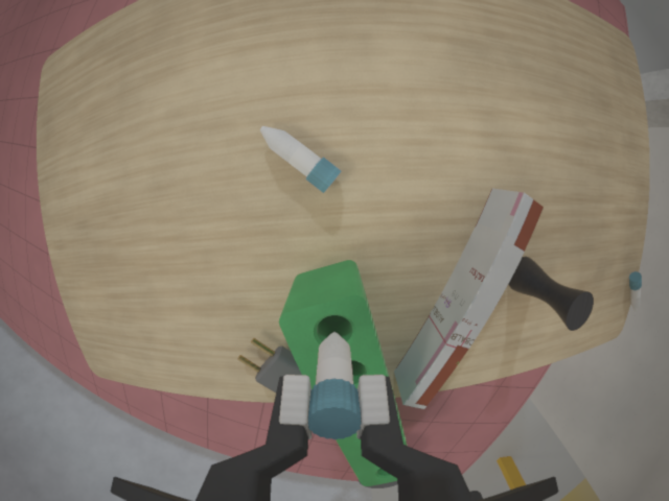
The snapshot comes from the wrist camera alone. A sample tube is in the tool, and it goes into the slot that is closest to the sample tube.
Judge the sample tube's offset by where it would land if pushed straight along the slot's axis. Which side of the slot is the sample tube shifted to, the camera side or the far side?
The camera side, 2 mm.
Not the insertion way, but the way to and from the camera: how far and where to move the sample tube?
2 mm farther from the camera
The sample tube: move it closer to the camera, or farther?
Farther
